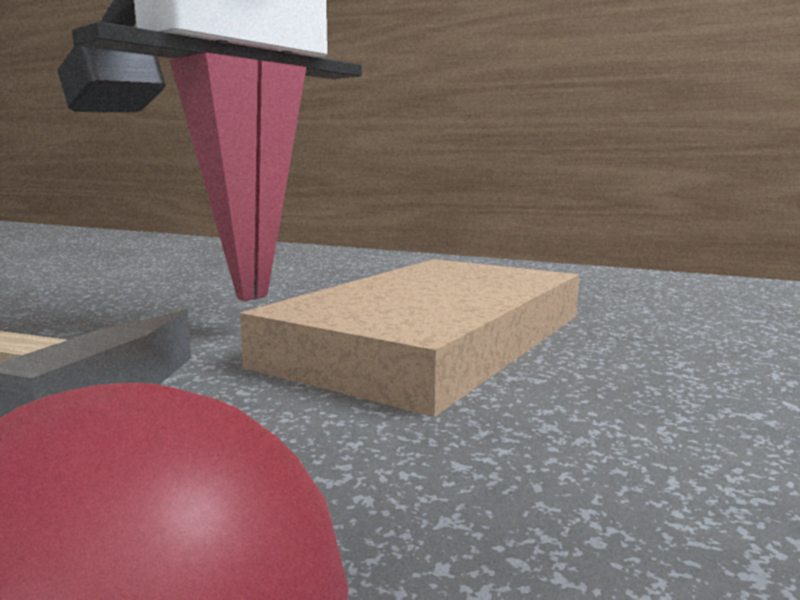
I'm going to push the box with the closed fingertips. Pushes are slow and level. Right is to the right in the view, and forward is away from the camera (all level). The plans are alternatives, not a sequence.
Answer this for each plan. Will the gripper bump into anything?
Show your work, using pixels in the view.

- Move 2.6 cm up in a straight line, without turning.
Path of the gripper's tip: (252, 298) to (249, 245)
Height above the table: 1.8 cm to 4.4 cm
Nothing is in the way.
Answer: No

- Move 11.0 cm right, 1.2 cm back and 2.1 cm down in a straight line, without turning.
Path of the gripper's tip: (252, 298) to (479, 349)
Height above the table: 1.8 cm to -0.3 cm
After 3.0 cm, a finger hits the box at (329, 288).
Answer: Yes
